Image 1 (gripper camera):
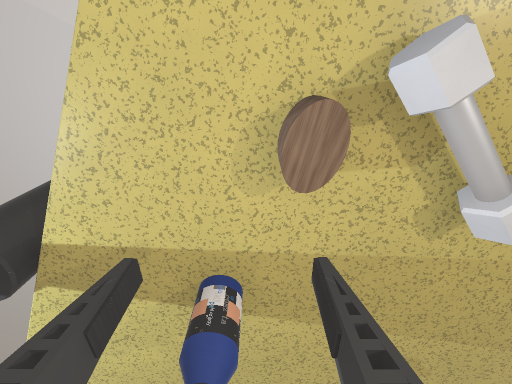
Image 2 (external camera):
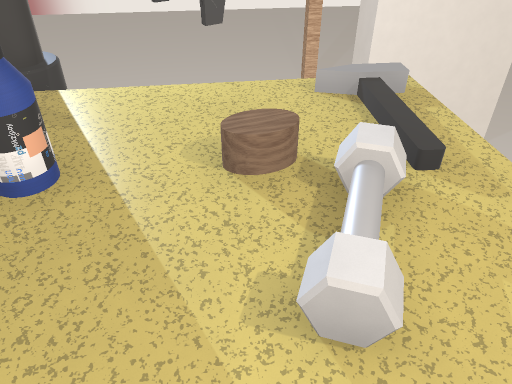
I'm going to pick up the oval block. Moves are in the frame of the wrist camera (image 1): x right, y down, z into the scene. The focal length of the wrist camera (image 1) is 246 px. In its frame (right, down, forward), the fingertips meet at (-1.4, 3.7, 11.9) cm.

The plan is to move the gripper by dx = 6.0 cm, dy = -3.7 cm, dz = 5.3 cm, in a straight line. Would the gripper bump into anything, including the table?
No.

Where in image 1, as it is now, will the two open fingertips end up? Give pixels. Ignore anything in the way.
(262, 192) and (381, 191)

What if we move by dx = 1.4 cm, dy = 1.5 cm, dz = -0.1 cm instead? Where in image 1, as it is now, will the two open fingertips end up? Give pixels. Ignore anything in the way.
(169, 301) and (341, 300)

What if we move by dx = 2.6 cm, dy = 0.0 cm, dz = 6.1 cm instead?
(215, 243) and (328, 242)
